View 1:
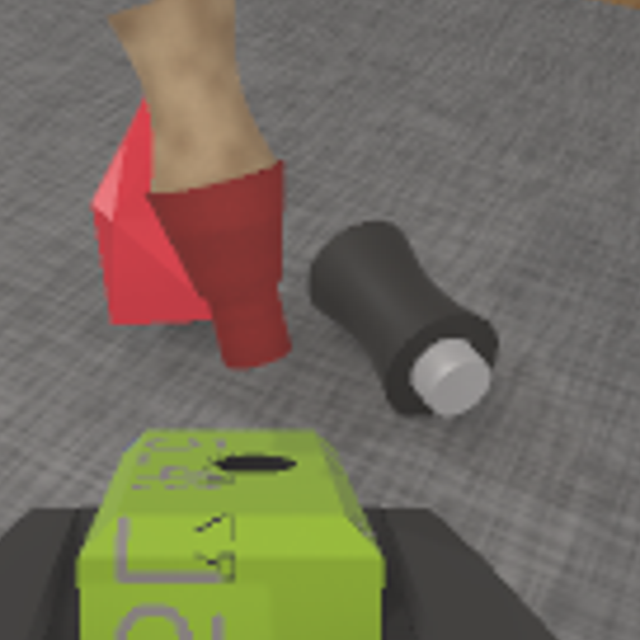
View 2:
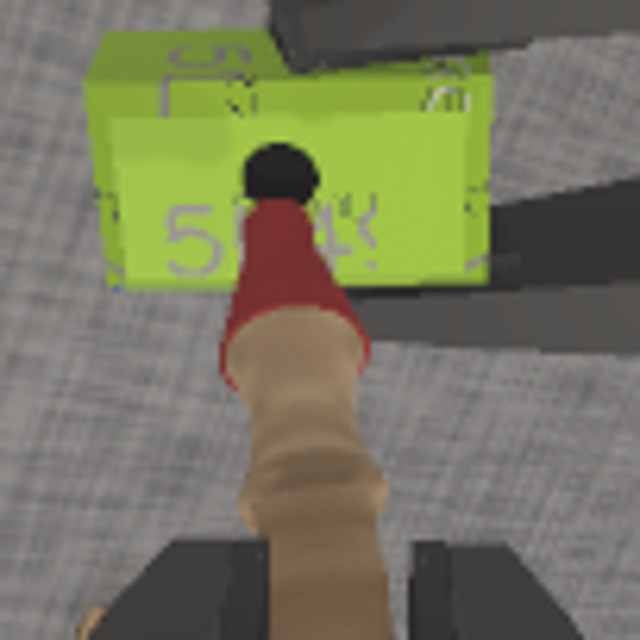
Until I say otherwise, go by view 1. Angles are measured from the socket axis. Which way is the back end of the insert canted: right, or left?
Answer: It's canted left.
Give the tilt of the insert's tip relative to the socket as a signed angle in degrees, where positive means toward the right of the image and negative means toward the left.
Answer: +13.4°
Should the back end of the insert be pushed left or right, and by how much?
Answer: Right, 13.4°
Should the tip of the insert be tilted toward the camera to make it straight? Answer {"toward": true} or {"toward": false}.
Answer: {"toward": true}
